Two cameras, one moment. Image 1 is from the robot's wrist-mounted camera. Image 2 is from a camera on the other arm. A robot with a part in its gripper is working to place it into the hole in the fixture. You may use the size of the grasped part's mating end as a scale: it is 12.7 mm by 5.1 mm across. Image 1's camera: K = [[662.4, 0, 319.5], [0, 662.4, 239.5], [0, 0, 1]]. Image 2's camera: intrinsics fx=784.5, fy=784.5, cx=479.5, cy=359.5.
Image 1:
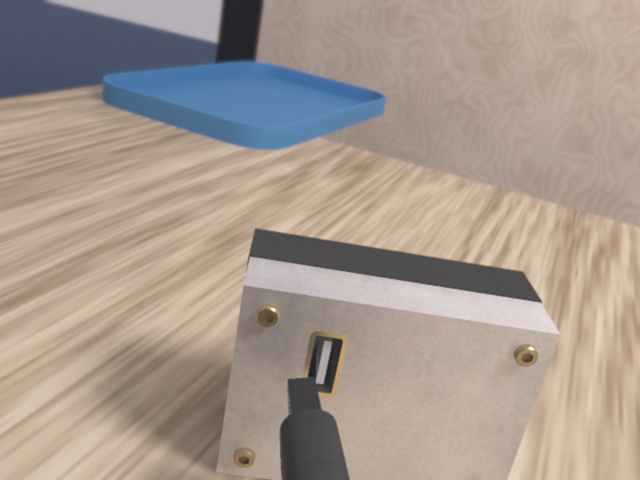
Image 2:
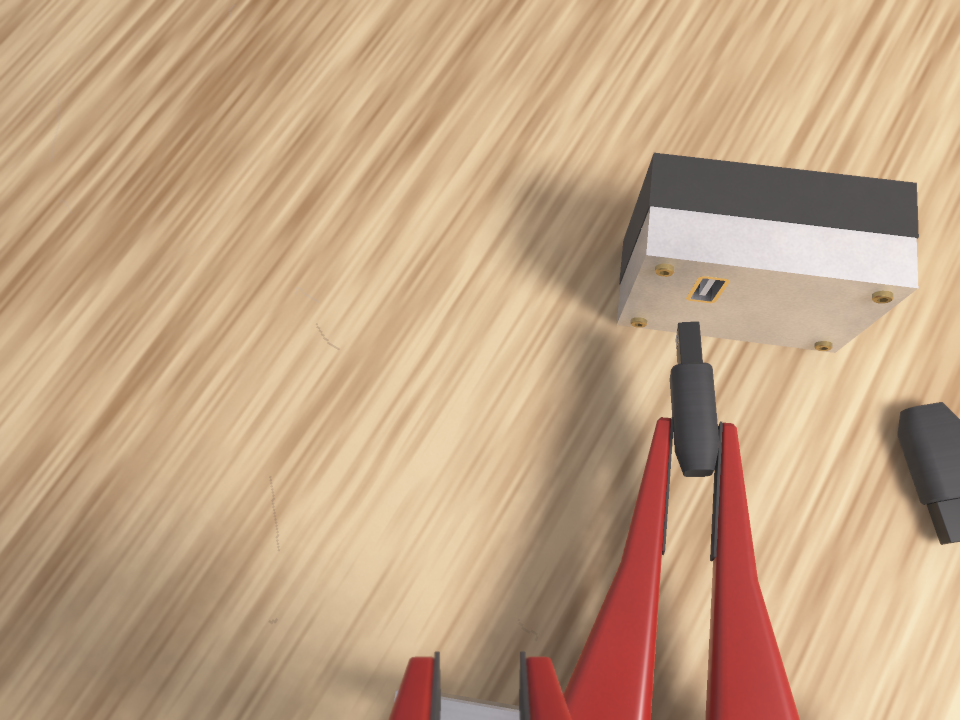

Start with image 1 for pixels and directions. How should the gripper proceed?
Swing the part's back end 8° left, pivoting on its tip. Turn it 10° clockwise, as seen from its back end. Shift the part 4.2 mm right and 1.9 mm towards the camera. Then guide it straight in.
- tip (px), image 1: (301, 405)
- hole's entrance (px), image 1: (323, 365)
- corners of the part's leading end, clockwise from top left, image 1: (287, 378), (315, 375), (315, 430), (288, 433)
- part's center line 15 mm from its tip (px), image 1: (311, 462)
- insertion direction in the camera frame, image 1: [0.00, -0.39, 0.92]
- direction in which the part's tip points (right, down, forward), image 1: [-0.13, -0.42, 0.90]
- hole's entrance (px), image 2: (707, 290)
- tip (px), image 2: (687, 330)
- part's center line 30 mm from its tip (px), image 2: (696, 448)
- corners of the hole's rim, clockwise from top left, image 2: (702, 277), (725, 280), (711, 301), (689, 298)
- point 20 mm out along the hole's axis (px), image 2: (703, 365)
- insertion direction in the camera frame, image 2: [0.14, -0.94, 0.31]
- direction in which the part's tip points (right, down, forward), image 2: [0.01, -0.95, 0.31]
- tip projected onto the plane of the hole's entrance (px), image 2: (689, 292)
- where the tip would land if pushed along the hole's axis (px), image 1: (302, 372)
